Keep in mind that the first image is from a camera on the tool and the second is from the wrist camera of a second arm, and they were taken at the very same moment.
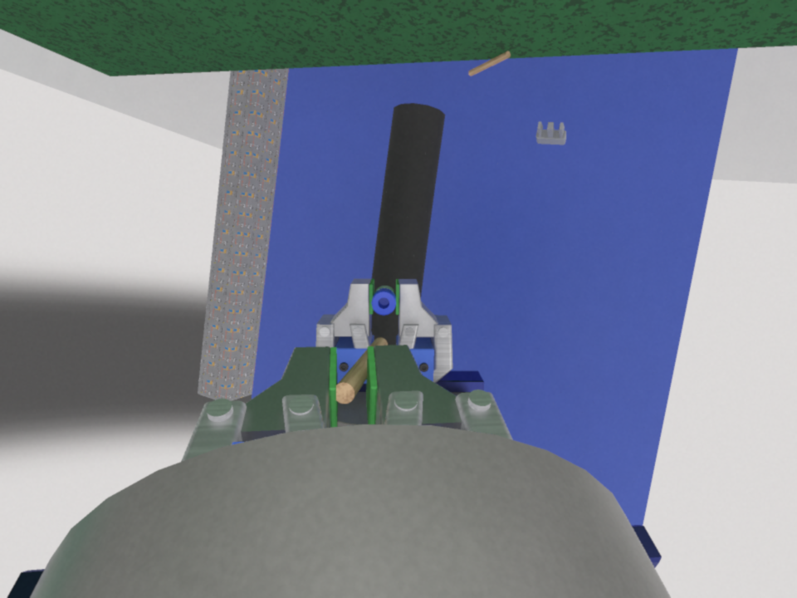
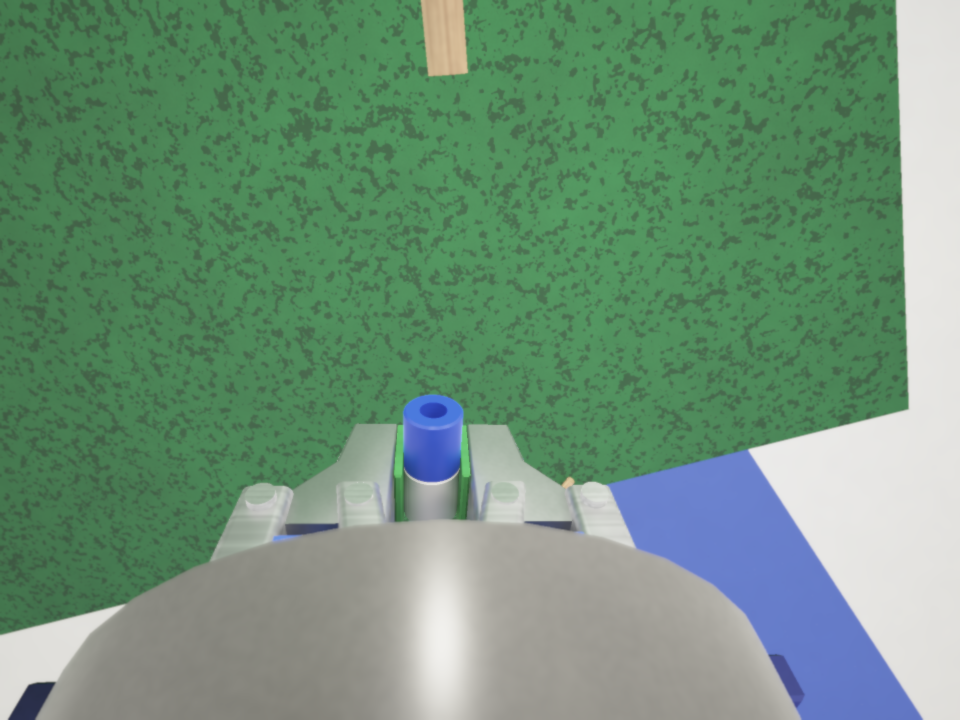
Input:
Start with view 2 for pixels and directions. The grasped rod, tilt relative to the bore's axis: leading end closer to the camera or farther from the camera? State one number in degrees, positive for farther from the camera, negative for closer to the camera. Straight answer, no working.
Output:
0
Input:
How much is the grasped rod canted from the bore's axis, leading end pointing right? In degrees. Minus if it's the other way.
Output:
8
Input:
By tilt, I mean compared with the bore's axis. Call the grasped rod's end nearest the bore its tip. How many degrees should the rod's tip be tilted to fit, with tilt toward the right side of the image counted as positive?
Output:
-8°
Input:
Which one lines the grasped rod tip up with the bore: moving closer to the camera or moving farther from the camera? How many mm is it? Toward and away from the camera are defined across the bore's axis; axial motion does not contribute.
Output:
Farther, 5.7 mm
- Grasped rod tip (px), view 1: (380, 344)
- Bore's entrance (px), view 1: (383, 303)
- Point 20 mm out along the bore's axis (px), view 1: (382, 310)
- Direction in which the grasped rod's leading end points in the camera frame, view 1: [0.13, -0.12, 0.98]
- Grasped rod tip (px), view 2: (448, 74)
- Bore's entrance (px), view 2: (433, 410)
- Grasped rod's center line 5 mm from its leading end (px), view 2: (444, 25)
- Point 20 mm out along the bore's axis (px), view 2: (436, 306)
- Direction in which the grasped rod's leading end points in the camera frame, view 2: [0.07, 0.87, 0.49]
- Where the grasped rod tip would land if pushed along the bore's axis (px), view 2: (435, 429)
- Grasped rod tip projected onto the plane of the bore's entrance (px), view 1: (384, 316)
